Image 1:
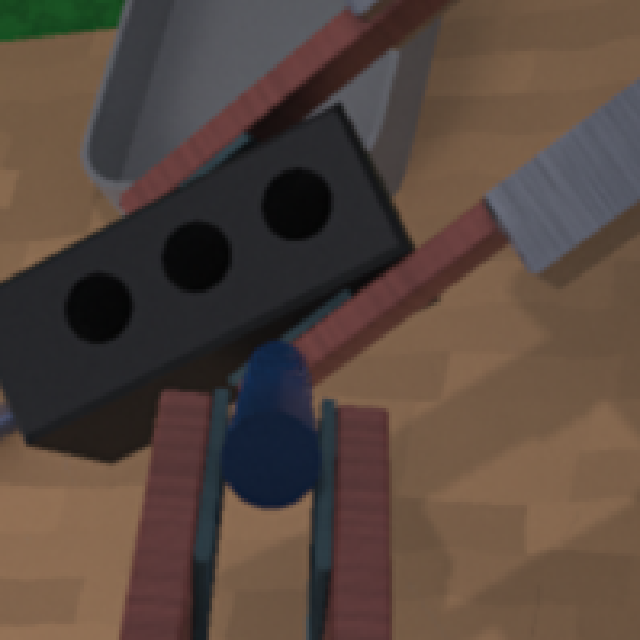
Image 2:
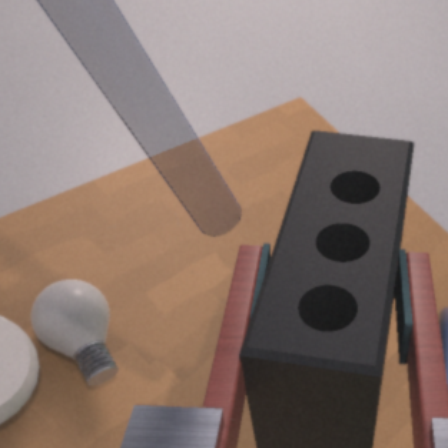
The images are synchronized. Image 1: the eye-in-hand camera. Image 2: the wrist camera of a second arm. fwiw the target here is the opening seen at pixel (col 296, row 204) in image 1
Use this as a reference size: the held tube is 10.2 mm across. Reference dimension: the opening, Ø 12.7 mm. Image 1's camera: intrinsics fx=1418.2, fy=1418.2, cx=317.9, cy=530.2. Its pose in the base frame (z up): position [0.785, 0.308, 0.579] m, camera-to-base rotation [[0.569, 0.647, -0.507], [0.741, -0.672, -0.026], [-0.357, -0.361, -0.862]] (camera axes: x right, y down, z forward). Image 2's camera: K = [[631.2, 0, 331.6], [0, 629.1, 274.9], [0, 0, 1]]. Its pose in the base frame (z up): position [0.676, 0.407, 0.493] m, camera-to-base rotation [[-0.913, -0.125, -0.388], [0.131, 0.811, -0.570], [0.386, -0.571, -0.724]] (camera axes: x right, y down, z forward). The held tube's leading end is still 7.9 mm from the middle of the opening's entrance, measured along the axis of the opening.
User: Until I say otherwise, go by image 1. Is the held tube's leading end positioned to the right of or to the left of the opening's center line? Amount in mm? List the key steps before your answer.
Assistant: Tip at (277, 371), opening at (296, 204)
Gap along the axis ≈ 7.9 mm
Pushed straight in, it lands at (288, 378)
Its miss has a component of 8.7 px left
Scale that way ≈ 5.74 px/mm
Offset = 8.7 / 5.74 = 1.5 mm
Final answer: 1.5 mm left
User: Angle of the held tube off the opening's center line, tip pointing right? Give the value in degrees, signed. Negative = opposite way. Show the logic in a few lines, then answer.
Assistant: Tip at (277, 371)
50 mm back along its center line: (275, 408)
If it were straight, that would be at (193, 319)
The difference has a component of 77.0 px right
At about 7.44 px/mm, that's 77.0 / 7.44 = 10.3 mm
Its rear end leans asin(10.3 / 50) = 12° that way, so its tip points left
Final answer: -12
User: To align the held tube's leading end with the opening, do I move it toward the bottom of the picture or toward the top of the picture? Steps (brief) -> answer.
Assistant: Tip at (277, 371), opening at (296, 204)
Gap along the axis ≈ 7.9 mm
Pushed straight in, it lands at (288, 378)
Its miss has a component of 173.0 px toward the bottom of the picture
Scale that way ≈ 5.83 px/mm
Offset = 173.0 / 5.83 = 29.7 mm
Final answer: up
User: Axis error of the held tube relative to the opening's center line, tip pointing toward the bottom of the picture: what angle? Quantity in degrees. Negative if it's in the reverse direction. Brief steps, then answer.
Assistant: Tip at (277, 371)
50 mm back along its center line: (275, 408)
If it were straight, that would be at (193, 319)
The difference has a component of 89.1 px toward the bottom of the picture
At about 7.64 px/mm, that's 89.1 / 7.64 = 11.7 mm
Its rear end leans asin(11.7 / 50) = 14° that way, so its tip points toward the top of the picture
Final answer: -14
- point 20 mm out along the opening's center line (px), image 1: (270, 172)
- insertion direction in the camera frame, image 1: [0.19, 0.03, 0.98]
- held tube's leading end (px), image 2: (221, 220)
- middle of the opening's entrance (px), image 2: (327, 307)
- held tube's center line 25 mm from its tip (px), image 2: (165, 134)
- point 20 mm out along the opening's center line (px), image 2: (327, 242)
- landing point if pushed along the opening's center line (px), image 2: (226, 245)
